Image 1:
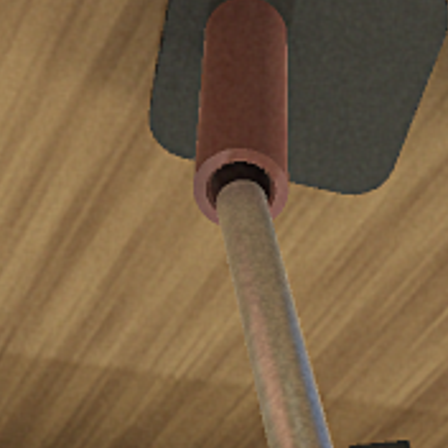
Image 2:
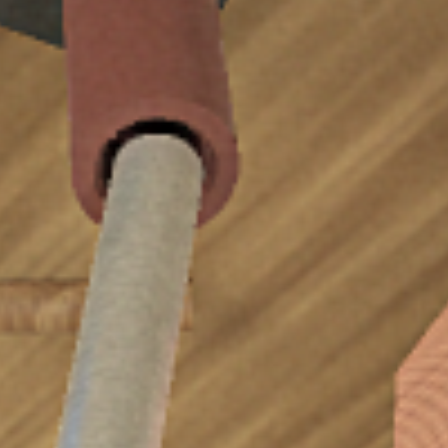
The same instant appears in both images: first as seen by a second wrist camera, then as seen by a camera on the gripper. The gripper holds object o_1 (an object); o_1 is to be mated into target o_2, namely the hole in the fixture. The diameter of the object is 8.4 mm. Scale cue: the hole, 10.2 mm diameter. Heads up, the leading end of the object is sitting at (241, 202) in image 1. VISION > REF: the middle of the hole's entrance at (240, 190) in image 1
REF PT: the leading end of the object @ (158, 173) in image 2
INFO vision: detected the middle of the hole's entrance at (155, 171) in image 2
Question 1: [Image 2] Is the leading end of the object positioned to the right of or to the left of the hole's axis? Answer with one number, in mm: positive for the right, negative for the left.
0.2
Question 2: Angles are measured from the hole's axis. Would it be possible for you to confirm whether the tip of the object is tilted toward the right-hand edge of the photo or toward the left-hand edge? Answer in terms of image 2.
It is tilted toward the right-hand edge.
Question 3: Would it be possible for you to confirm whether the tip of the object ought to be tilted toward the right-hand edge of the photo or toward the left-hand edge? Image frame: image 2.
It ought to be tilted toward the left-hand edge.
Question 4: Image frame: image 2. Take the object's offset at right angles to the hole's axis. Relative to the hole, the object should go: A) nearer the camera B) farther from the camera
B
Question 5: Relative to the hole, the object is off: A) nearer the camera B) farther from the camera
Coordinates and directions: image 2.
A
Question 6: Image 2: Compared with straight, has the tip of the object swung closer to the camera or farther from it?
farther
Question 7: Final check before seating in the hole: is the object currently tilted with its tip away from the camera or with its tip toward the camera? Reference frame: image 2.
It is tilted with its tip 2° away from the camera.
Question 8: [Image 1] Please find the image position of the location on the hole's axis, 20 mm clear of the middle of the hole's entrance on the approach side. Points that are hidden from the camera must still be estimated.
(238, 268)
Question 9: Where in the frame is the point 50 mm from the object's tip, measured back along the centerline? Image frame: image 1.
(292, 415)
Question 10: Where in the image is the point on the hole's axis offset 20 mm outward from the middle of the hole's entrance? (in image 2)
(168, 307)
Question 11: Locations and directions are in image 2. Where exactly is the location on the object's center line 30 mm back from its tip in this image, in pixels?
(119, 382)
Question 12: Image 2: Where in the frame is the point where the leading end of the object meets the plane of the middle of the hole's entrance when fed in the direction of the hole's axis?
(157, 162)
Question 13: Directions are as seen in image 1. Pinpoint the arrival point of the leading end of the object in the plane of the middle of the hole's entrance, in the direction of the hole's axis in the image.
(241, 195)
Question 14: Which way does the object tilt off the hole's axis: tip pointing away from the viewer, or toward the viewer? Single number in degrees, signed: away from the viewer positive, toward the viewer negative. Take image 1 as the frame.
1
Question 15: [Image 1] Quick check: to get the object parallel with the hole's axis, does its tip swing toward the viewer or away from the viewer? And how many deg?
toward, 1 deg
